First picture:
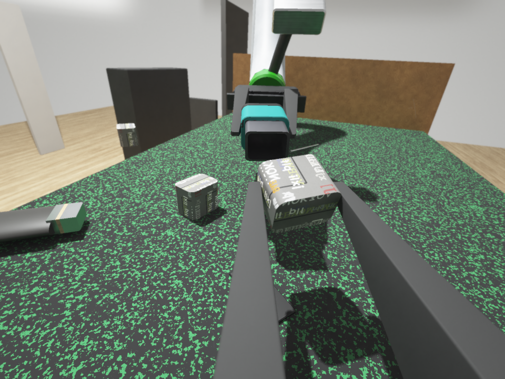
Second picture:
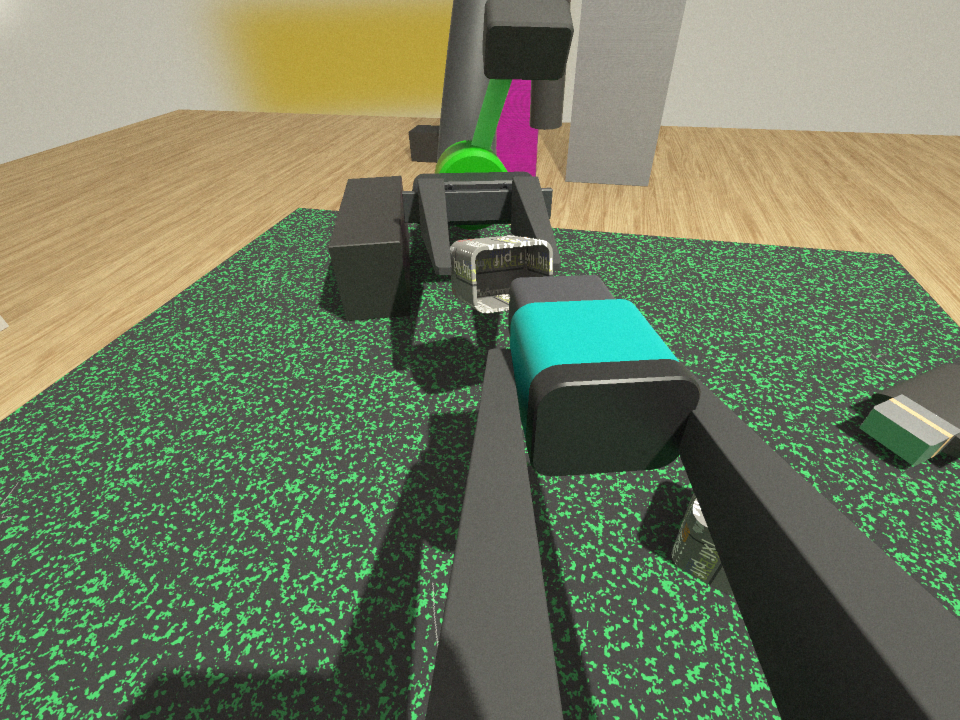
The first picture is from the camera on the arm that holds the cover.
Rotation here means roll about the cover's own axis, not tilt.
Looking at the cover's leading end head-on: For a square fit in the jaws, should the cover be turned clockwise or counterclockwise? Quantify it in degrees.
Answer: 2° clockwise
